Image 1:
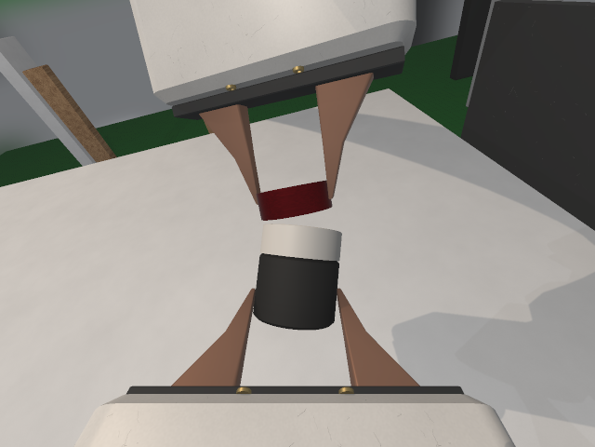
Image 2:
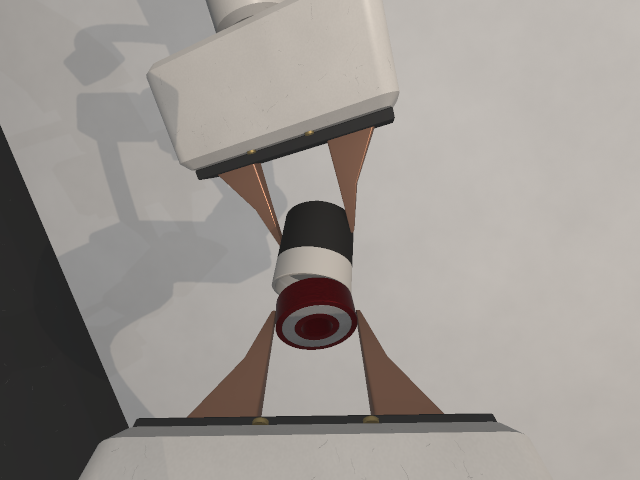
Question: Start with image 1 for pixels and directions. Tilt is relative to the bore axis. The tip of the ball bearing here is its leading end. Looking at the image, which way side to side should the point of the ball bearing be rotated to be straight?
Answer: Left
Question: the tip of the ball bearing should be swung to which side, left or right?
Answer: left
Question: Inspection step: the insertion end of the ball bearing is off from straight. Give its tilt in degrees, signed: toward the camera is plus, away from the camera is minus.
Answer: -13°
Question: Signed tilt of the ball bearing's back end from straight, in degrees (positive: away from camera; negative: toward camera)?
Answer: -13°
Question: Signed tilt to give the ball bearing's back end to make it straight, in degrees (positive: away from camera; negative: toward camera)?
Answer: +13°
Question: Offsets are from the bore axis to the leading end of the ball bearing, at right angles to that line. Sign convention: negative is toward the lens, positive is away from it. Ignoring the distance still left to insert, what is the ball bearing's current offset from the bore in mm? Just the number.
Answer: -2.7
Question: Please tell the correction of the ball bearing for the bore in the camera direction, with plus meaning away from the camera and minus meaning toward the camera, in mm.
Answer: +2.7 mm
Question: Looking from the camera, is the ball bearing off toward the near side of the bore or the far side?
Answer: Near side
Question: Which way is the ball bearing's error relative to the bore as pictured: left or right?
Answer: Left
